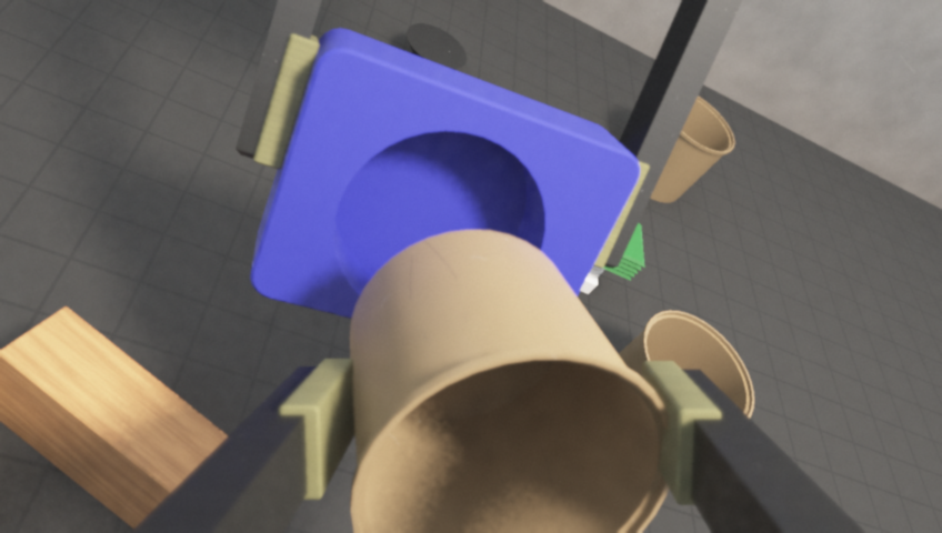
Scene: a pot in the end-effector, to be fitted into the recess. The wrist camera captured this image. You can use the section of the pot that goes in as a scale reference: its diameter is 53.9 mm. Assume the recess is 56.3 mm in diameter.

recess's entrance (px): (442, 234)
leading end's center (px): (463, 331)
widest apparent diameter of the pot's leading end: 224 px
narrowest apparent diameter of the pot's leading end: 183 px
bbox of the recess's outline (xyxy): [334, 131, 545, 323]
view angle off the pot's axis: 35.3°
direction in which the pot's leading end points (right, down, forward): [-0.20, -0.47, 0.86]
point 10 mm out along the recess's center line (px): (447, 251)
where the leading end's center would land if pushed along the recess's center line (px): (446, 277)

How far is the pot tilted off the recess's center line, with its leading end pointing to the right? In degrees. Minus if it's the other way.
-1.4

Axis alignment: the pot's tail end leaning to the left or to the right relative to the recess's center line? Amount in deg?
right, 1.4°

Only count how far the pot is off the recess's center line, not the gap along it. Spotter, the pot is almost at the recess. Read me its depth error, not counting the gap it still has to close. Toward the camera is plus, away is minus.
-12.9 mm

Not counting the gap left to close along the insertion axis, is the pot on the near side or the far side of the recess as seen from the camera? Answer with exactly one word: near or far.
far

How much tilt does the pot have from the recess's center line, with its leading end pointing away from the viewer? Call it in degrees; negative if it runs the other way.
-0.6

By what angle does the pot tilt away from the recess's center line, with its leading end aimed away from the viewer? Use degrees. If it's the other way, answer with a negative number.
-0.6
